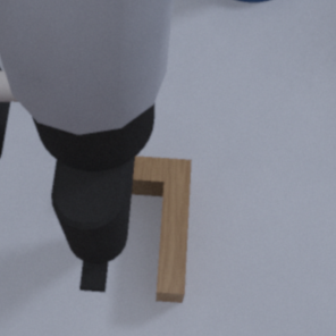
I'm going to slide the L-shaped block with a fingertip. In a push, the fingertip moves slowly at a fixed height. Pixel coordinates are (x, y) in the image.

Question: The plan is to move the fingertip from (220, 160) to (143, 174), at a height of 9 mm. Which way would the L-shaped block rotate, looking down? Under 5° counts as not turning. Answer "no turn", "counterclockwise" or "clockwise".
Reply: counterclockwise
